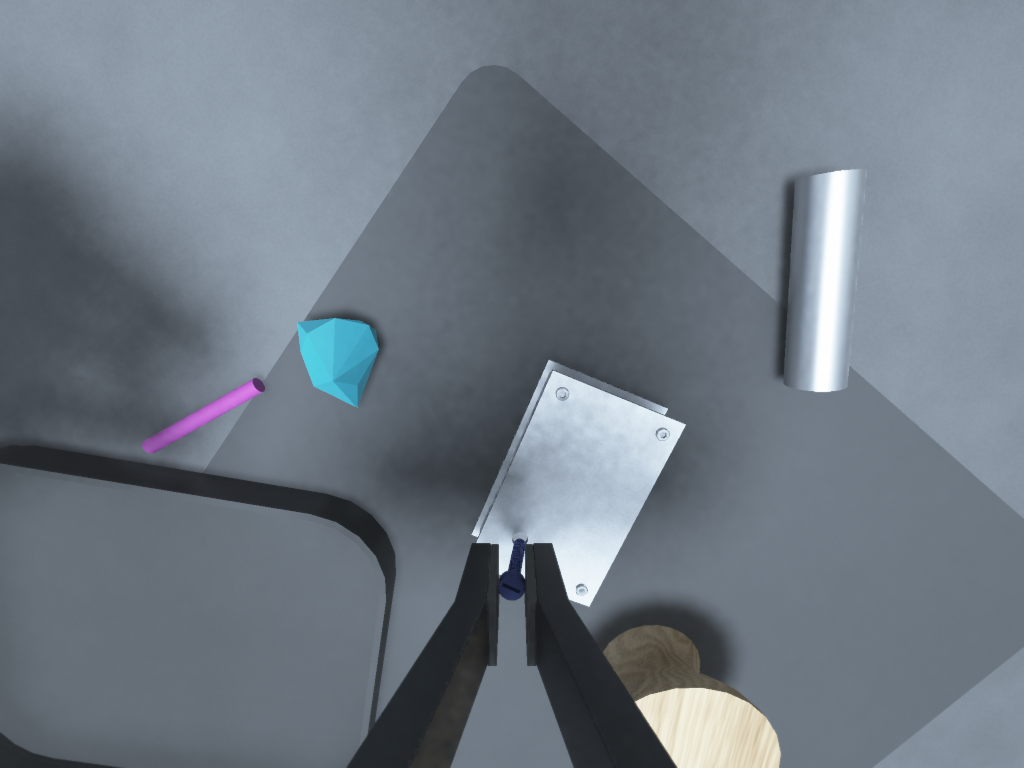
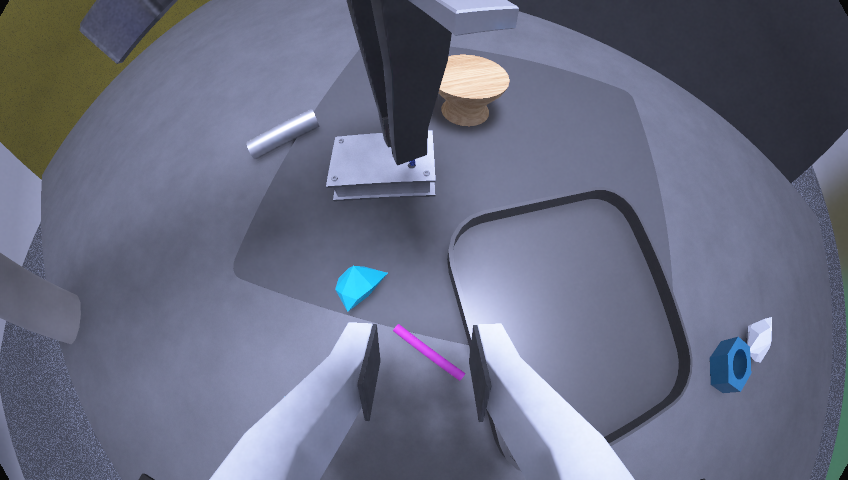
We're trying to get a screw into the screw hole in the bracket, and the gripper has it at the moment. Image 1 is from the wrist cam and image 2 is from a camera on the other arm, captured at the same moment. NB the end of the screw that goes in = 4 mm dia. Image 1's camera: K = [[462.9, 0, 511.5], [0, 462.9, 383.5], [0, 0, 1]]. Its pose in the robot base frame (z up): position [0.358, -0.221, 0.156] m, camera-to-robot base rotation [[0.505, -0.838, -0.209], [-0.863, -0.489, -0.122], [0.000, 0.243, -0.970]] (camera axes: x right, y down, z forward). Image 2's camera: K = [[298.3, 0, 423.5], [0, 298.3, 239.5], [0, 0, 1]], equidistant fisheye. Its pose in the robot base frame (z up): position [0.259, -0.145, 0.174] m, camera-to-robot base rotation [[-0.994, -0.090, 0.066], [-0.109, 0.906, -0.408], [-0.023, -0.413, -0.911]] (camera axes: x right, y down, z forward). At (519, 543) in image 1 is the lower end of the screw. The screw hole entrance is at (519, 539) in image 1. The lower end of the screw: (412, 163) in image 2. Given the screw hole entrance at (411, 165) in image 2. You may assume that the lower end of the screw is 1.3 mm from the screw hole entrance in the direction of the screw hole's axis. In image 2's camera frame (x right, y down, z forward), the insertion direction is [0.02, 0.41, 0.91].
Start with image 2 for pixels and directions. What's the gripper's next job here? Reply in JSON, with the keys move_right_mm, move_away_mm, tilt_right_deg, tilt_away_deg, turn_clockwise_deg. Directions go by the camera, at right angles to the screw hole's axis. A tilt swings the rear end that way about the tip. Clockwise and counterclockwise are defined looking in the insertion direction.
{"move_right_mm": -0.8, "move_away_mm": -0.2, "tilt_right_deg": 6, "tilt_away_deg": 8, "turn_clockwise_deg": 0}
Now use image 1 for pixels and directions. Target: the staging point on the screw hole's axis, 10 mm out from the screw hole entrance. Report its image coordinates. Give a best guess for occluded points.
(520, 557)
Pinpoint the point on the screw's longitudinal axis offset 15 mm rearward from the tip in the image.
(515, 566)
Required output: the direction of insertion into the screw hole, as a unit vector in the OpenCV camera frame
[0.00, -0.24, 0.97]
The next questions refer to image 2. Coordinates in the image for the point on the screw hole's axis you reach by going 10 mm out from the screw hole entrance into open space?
(410, 155)
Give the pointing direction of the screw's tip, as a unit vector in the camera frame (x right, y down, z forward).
[0.11, 0.27, 0.96]
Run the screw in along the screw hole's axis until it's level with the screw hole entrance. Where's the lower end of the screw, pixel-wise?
(412, 165)
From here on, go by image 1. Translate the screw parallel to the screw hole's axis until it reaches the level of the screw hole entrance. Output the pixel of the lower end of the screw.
(519, 541)
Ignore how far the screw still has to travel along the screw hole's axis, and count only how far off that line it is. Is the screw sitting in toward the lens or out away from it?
out
